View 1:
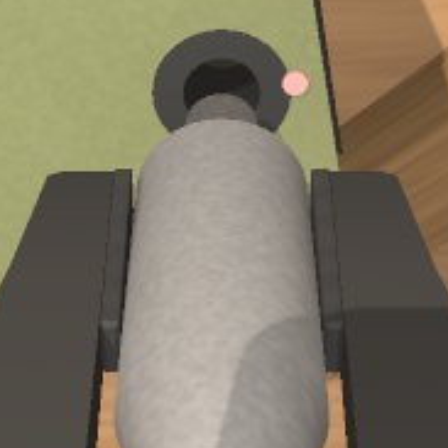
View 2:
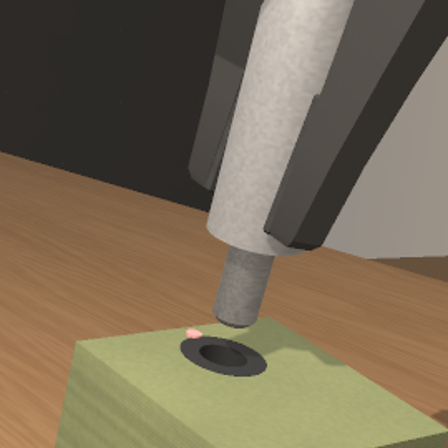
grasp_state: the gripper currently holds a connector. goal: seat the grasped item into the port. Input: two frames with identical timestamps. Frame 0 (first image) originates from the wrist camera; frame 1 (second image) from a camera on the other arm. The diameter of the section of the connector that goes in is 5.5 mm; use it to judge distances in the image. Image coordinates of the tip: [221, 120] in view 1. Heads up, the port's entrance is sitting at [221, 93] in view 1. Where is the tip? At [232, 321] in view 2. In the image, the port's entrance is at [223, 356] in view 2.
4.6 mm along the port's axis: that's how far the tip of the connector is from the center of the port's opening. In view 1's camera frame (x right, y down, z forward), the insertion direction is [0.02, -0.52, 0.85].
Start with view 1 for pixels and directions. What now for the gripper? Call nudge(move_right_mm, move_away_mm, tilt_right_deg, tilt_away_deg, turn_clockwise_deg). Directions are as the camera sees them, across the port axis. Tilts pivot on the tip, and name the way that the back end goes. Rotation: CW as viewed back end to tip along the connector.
nudge(0.0, 0.0, 0, 0, 0)
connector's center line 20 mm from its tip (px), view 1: [221, 266]
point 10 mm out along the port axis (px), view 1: [221, 155]
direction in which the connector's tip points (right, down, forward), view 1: [0.02, -0.52, 0.85]
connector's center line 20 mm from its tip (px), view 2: [276, 160]
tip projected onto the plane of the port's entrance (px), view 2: [223, 356]
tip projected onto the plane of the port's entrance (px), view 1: [221, 93]
